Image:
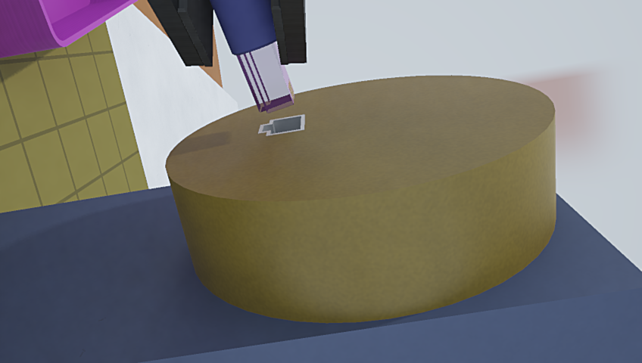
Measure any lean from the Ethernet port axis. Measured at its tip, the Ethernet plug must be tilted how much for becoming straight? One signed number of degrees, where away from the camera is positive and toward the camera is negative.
-2°

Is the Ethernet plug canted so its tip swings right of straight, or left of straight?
Right

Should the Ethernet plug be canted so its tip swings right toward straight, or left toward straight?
Left
